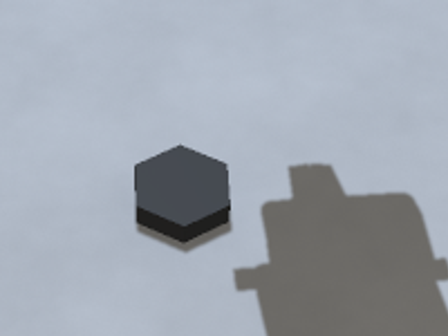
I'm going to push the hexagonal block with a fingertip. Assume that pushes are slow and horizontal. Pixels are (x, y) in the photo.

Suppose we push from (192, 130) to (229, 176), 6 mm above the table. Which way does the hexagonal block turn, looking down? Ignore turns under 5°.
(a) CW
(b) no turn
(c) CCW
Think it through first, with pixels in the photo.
In the photo, it goes mostly down.
The center of mass is at (181, 193).
The push's line passes right of the center of mass.
Pushing down, right of the center of mass, turns it clockwise.
Answer: a
